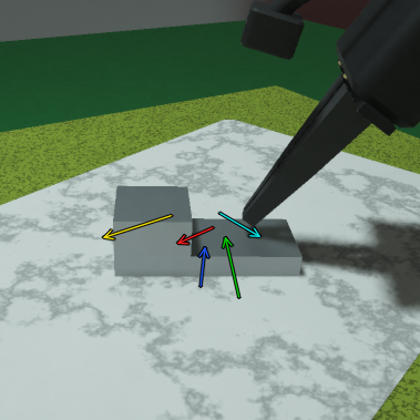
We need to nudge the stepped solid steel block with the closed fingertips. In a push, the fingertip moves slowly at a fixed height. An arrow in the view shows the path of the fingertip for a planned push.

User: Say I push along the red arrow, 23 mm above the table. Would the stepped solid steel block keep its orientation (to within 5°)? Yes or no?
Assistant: No
